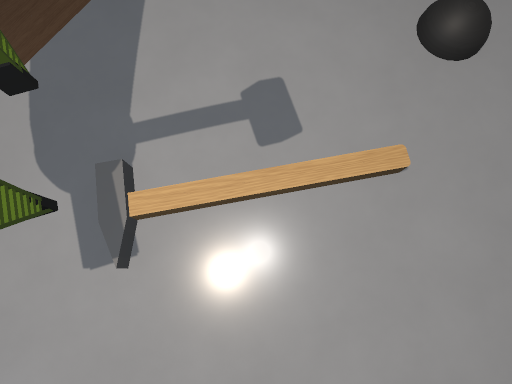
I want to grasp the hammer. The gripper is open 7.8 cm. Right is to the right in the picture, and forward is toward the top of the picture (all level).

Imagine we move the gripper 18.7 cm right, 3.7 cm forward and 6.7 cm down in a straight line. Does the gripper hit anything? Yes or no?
No
